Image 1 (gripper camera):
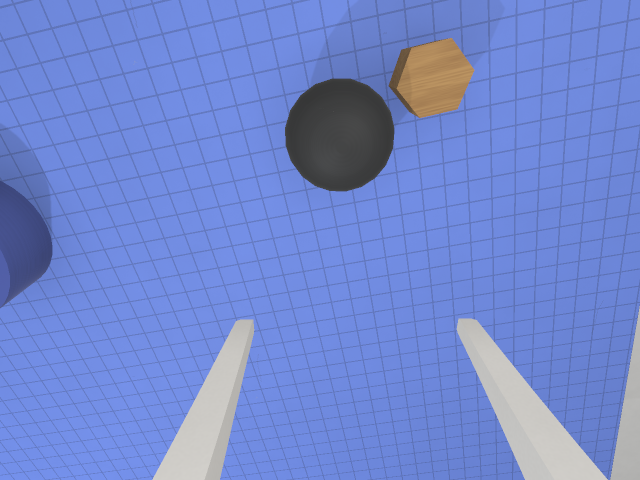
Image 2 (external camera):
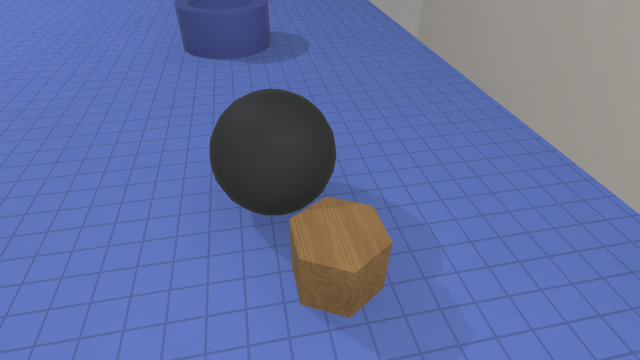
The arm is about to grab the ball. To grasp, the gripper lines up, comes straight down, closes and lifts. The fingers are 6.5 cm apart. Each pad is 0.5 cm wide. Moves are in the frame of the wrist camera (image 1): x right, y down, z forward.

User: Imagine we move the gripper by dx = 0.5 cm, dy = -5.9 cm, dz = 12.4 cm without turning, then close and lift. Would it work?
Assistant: No.
